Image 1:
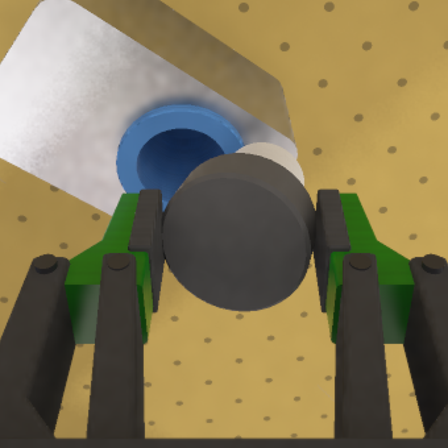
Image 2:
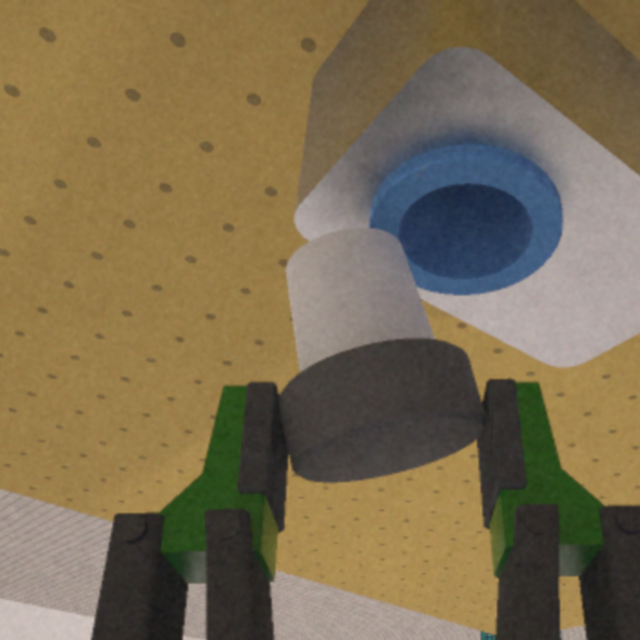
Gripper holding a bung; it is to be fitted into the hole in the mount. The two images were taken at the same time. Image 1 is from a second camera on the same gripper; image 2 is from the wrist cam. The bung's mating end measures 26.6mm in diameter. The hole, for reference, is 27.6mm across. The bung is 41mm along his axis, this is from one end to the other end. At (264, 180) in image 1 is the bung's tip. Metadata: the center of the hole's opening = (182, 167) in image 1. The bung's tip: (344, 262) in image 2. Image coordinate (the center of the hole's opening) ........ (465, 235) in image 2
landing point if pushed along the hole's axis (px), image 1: (261, 165)
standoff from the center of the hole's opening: 8 mm
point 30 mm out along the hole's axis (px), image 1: (179, 230)
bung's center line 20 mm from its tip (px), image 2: (366, 352)
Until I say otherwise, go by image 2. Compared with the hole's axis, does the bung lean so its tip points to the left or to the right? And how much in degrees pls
left, 15.6°
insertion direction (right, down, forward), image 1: [-0.05, -0.51, 0.86]
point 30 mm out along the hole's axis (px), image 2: (466, 356)
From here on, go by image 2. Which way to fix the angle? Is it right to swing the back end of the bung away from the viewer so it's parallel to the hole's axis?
no
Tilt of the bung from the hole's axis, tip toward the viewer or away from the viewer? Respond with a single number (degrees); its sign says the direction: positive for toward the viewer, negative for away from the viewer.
11.7
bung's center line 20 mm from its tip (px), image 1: (250, 209)
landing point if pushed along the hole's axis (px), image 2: (347, 231)
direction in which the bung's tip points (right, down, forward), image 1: [0.22, -0.32, 0.92]
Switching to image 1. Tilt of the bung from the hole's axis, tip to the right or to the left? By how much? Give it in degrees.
right, 15.2°
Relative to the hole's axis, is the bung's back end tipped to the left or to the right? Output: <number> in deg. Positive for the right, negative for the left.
-15.2
